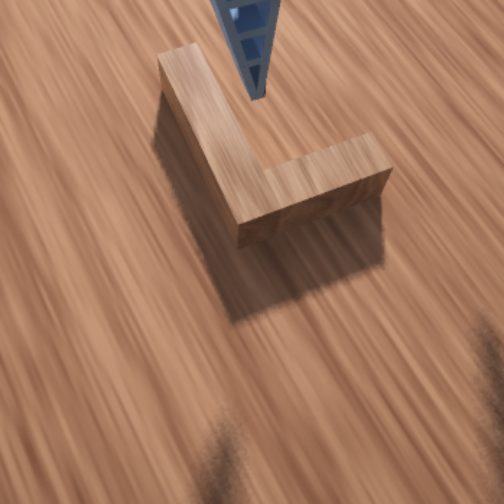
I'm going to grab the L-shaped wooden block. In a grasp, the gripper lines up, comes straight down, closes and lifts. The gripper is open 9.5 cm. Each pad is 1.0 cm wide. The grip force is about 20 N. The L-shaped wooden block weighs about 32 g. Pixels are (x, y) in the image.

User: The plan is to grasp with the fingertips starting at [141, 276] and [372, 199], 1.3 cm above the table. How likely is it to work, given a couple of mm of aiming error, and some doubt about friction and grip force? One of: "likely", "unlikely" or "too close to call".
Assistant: unlikely
